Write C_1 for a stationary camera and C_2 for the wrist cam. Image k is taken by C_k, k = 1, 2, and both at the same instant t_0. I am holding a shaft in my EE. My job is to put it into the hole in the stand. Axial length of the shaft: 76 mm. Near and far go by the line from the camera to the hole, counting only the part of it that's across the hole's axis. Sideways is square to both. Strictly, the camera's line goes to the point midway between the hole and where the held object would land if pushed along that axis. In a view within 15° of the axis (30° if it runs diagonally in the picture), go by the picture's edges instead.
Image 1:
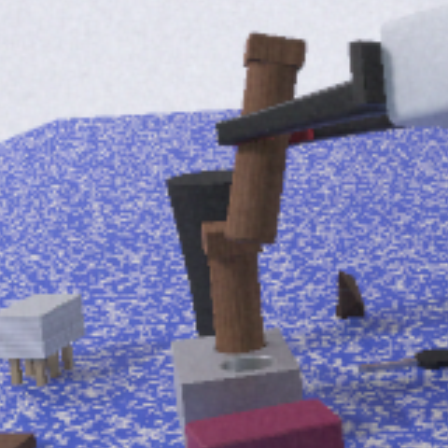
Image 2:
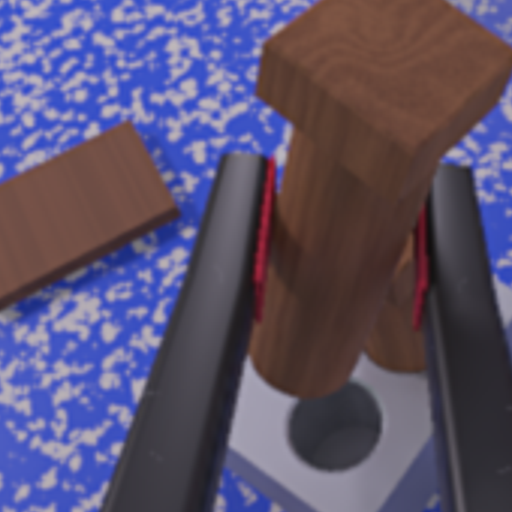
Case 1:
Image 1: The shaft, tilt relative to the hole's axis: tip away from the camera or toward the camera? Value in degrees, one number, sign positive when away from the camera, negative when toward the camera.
-13
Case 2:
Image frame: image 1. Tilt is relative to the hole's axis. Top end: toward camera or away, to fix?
toward
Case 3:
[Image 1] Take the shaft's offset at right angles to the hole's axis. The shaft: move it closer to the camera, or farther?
Farther
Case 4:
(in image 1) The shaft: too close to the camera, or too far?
Too close
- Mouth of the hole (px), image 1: (248, 363)
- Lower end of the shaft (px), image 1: (249, 242)
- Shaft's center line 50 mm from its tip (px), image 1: (267, 108)
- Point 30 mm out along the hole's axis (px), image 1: (241, 285)
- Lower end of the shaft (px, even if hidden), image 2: (302, 347)
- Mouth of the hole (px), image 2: (335, 423)
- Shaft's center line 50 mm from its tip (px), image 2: (355, 177)
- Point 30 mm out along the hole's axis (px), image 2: (310, 362)
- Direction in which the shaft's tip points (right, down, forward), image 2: [-0.20, 0.60, 0.77]
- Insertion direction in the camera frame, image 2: [0.11, 0.59, 0.80]
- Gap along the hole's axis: 46.2 mm
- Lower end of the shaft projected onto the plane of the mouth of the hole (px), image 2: (343, 445)
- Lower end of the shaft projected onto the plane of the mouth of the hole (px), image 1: (259, 363)
